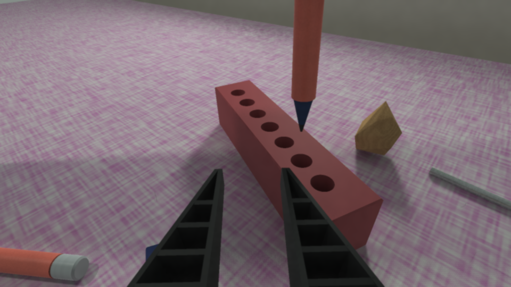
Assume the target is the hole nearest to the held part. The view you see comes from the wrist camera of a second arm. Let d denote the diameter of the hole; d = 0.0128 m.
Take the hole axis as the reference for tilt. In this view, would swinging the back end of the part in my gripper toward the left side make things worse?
Yes

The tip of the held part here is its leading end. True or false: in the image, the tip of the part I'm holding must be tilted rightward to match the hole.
False

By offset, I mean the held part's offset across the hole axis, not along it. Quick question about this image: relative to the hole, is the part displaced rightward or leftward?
It's displaced leftward.

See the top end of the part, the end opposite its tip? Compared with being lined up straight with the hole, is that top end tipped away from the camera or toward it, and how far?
Away from the camera, 3 degrees.

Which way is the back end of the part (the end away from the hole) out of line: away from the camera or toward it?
Away from the camera
